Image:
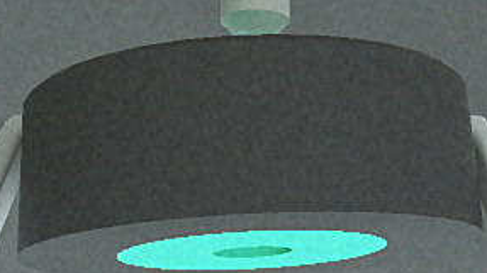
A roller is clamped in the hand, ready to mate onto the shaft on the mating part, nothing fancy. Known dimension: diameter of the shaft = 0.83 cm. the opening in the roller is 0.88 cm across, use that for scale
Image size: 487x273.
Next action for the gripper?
Swing the roller's back end 3° left, pivoting on its leading end. Shift the roller 0.9 mm right and 1.1 mm away from the camera. Then guide it straight on.
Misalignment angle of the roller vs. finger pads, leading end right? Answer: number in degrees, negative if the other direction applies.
-3
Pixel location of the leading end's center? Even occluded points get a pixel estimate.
(246, 102)
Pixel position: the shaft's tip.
(254, 35)
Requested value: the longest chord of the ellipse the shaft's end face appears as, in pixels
39 px
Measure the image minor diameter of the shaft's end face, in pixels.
13 px
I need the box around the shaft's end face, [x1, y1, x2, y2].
[235, 29, 274, 41]
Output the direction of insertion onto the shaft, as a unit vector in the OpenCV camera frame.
[-0.01, -0.93, 0.37]
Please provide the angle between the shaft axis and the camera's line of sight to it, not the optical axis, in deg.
71°
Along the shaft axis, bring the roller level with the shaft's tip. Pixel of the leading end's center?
(247, 32)
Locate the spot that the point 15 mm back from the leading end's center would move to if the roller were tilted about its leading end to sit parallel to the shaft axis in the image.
(245, 235)
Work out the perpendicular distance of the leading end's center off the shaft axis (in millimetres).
1.5 mm
